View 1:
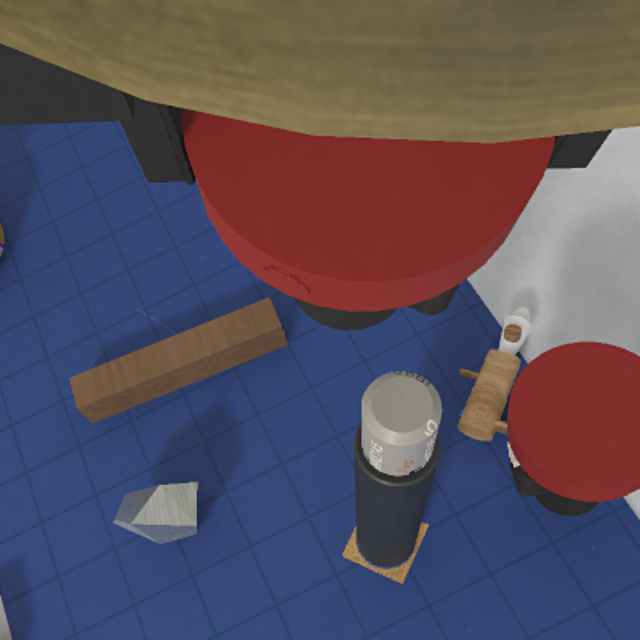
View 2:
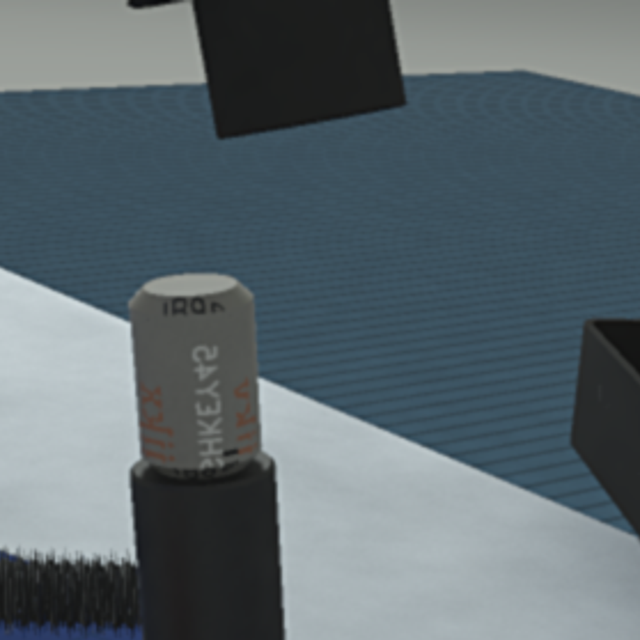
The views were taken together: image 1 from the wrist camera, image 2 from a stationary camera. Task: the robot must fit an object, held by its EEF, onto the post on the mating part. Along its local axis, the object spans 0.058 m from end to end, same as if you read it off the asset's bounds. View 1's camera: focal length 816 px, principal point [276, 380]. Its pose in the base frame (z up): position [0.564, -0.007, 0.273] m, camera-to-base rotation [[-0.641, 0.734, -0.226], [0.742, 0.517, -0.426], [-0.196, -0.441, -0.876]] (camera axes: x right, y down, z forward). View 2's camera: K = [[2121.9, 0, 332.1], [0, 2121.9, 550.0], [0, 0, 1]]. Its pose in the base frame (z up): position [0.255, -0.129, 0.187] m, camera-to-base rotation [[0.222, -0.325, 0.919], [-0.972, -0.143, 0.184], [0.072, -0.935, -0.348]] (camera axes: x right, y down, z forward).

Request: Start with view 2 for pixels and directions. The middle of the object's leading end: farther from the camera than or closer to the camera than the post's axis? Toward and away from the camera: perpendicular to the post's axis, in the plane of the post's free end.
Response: Closer
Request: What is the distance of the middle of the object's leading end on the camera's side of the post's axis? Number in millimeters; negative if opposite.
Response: 12.6
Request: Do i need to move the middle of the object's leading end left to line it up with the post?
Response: Yes
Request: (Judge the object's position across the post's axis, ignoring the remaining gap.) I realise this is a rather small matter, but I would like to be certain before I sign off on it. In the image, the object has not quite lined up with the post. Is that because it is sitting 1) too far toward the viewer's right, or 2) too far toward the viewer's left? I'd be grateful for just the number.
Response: 1
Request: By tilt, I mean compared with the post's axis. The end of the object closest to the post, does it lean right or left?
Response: It leans right.
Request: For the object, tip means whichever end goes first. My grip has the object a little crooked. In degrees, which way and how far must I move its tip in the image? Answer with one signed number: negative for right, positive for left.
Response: 7°
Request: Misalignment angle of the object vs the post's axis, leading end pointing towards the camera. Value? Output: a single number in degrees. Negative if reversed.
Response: 10
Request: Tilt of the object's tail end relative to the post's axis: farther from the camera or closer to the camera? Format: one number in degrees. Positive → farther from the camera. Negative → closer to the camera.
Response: 10
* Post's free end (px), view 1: [401, 404]
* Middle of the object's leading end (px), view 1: [349, 270]
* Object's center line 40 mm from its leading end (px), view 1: [359, 173]
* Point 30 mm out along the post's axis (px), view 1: [409, 336]
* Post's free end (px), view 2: [190, 284]
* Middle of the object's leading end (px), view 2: [312, 123]
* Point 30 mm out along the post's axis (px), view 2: [174, 47]
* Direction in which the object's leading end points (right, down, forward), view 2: [0.18, 0.97, 0.18]
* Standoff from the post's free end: 21.9 mm
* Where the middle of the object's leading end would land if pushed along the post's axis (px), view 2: [320, 301]
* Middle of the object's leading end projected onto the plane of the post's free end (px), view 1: [350, 324]
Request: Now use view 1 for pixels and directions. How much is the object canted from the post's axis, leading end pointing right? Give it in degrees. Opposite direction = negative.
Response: -3
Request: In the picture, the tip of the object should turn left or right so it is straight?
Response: right
